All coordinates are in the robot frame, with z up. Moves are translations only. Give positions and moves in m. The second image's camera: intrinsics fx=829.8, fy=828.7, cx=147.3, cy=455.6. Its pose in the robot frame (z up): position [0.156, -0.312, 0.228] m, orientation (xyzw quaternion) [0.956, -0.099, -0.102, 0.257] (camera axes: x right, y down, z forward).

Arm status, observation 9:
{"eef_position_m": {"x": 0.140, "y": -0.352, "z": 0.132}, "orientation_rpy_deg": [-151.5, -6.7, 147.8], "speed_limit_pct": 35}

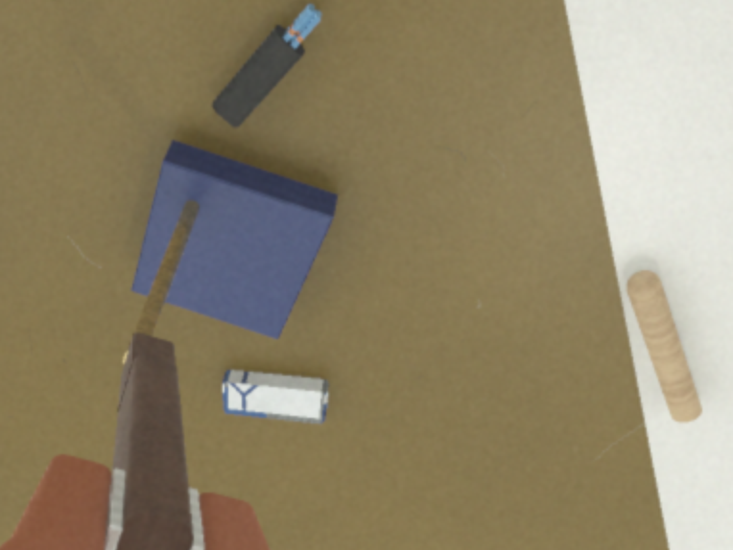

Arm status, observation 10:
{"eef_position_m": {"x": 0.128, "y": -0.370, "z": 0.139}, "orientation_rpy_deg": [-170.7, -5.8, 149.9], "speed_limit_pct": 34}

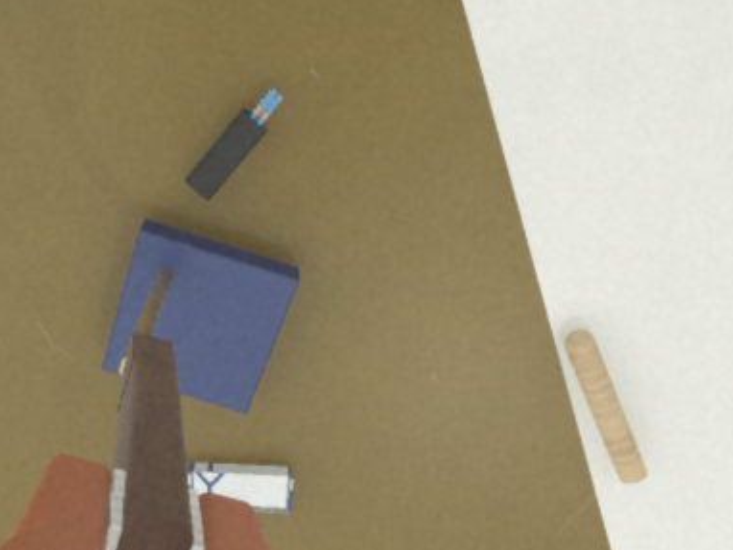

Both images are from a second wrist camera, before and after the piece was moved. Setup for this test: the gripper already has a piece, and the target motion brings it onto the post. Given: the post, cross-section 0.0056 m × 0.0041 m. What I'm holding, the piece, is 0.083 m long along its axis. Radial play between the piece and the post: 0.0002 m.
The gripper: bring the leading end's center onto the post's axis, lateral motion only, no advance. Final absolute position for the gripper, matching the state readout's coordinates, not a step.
{"x": 0.123, "y": -0.372, "z": 0.139}
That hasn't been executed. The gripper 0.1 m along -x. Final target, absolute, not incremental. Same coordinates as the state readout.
{"x": 0.028, "y": -0.370, "z": 0.139}
